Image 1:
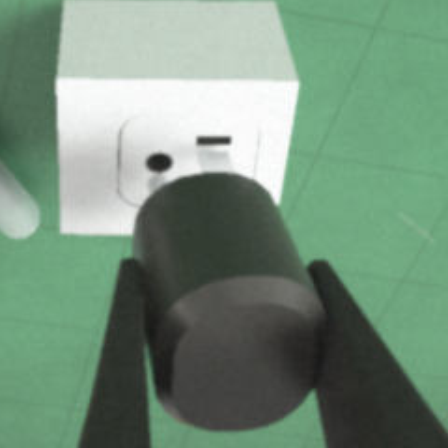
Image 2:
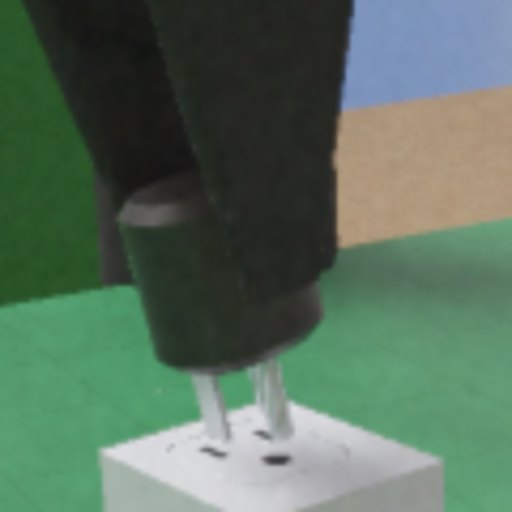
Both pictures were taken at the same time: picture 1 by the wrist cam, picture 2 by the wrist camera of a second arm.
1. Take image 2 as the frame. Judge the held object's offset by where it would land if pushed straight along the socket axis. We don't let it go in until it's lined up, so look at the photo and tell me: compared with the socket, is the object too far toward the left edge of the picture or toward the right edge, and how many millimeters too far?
Toward the right edge, 1 mm
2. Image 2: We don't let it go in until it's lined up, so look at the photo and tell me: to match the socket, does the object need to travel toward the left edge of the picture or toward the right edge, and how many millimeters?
Toward the left edge, 1 mm
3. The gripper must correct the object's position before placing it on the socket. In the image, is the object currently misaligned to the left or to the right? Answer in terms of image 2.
To the right
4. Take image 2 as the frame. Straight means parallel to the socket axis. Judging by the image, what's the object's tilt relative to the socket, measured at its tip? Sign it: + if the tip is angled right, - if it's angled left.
10.8°
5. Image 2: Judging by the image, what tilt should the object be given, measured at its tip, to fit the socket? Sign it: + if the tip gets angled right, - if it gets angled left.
-10.8°
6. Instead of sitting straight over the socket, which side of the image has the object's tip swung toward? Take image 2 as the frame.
Right
